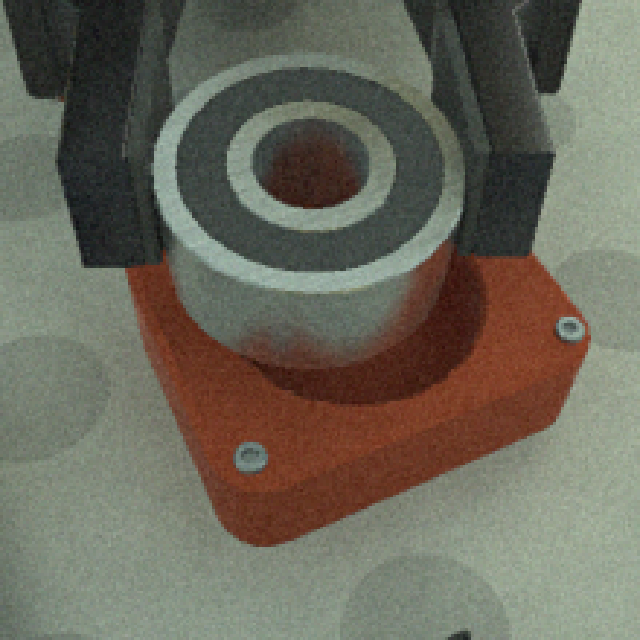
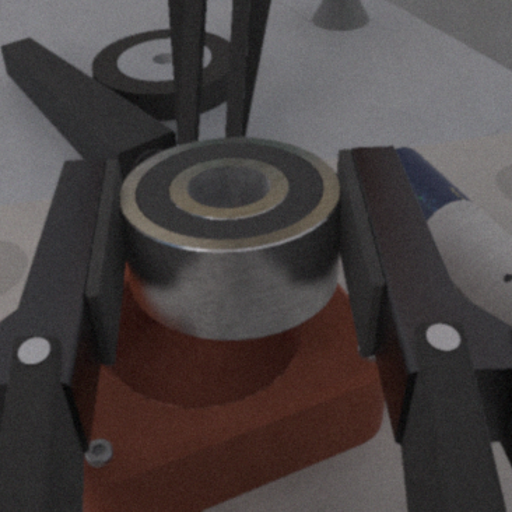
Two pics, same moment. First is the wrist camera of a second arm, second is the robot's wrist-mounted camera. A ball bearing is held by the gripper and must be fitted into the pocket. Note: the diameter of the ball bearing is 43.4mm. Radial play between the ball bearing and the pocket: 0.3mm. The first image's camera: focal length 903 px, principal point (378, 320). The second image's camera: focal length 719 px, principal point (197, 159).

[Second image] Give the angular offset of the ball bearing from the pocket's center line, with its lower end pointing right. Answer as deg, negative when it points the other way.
0
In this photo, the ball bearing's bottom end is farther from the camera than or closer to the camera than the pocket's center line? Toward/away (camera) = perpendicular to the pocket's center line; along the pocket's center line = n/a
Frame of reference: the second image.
farther
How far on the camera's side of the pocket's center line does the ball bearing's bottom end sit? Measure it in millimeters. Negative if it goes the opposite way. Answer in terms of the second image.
-1
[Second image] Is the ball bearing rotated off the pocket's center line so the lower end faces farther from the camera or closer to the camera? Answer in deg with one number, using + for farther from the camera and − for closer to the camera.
-6
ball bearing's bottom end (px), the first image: (309, 247)
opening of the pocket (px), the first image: (354, 291)
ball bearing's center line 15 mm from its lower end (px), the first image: (311, 184)
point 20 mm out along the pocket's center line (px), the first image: (359, 208)
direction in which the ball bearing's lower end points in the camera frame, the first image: [-0.08, 0.52, 0.85]
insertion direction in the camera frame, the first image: [-0.07, 0.61, 0.79]
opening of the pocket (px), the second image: (200, 319)
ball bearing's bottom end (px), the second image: (233, 267)
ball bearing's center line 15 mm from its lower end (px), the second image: (229, 206)
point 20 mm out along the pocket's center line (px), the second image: (194, 249)
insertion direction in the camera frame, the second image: [0.07, 0.83, 0.56]
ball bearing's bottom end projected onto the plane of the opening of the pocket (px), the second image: (235, 312)
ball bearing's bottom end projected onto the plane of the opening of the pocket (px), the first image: (308, 300)
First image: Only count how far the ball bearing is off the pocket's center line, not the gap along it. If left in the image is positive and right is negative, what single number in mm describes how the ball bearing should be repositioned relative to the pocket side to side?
-8 mm
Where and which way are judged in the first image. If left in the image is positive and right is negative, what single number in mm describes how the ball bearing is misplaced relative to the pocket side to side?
+8 mm
